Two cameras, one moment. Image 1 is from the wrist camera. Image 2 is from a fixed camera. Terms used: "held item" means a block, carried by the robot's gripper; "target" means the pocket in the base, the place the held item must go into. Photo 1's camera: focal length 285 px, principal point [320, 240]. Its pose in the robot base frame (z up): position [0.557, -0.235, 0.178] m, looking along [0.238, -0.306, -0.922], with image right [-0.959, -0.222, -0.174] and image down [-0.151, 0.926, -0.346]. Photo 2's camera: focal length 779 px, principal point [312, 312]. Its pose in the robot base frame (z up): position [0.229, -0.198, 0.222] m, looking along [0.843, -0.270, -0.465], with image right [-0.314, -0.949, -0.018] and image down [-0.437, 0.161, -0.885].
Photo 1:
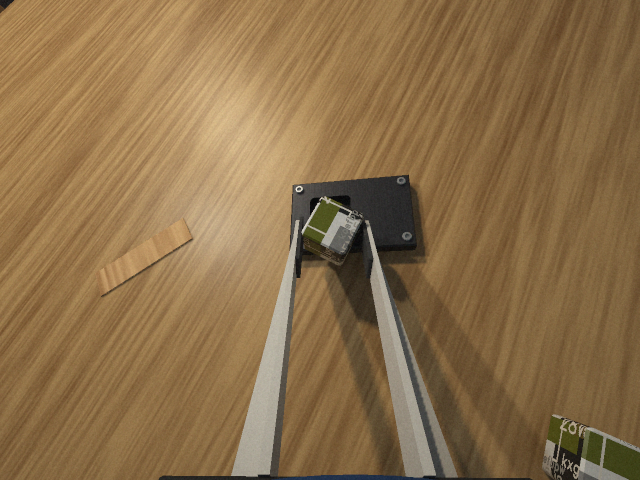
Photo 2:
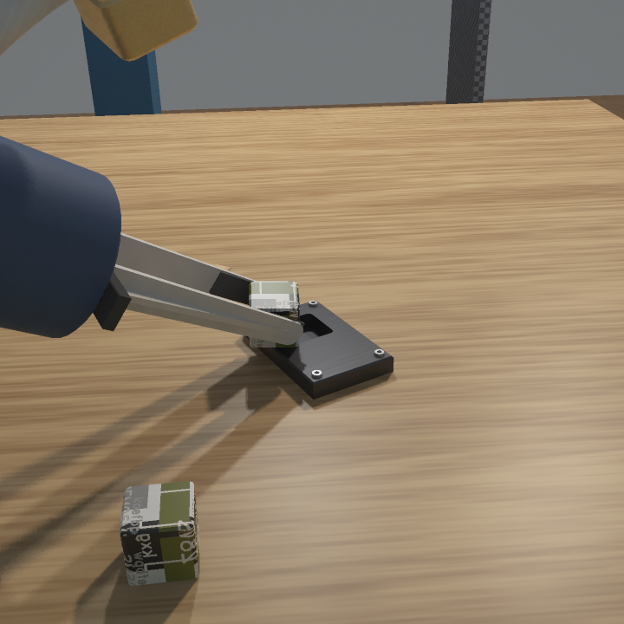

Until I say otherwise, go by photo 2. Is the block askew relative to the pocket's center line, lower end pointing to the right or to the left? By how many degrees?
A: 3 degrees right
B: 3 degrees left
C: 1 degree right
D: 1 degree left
B
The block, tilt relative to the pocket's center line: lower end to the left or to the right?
Left
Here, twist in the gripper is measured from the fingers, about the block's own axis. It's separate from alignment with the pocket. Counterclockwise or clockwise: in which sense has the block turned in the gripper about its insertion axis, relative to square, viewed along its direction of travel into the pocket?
Clockwise
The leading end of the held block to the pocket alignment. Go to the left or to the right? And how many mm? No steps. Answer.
Right, 15.8 mm
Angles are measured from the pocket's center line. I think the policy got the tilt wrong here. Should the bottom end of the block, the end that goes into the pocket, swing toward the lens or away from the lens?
toward
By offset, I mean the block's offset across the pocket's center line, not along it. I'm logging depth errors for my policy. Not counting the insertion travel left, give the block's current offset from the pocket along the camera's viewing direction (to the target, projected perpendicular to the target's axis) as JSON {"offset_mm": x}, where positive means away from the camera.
{"offset_mm": -9.6}
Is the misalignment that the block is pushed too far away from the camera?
No
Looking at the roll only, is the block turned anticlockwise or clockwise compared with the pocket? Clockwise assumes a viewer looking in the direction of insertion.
Clockwise
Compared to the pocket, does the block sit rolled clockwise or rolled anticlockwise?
Clockwise
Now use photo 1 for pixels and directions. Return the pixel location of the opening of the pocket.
[330, 214]
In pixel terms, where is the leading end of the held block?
[331, 239]
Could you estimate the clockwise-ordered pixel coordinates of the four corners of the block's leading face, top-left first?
[322, 215], [357, 231], [340, 265], [304, 247]
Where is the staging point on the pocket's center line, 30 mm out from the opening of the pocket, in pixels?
[322, 191]
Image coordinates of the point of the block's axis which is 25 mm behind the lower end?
[332, 224]
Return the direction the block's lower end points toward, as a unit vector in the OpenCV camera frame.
[0.00, 0.32, 0.95]
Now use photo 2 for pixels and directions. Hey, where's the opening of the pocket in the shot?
[301, 328]
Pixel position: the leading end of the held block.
[273, 333]
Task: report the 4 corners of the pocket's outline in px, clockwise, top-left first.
[269, 324], [310, 312], [335, 331], [292, 345]
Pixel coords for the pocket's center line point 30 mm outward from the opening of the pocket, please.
[300, 280]
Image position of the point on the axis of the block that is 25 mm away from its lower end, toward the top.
[274, 296]
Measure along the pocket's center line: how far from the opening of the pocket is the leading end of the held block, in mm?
2.8 mm
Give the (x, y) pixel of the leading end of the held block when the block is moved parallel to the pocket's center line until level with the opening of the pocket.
[273, 337]
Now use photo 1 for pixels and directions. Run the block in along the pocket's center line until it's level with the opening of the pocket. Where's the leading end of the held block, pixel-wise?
[331, 241]
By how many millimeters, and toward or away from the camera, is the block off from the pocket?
17.9 mm toward the camera.
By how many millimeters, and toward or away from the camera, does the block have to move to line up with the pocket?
17.9 mm away from the camera.
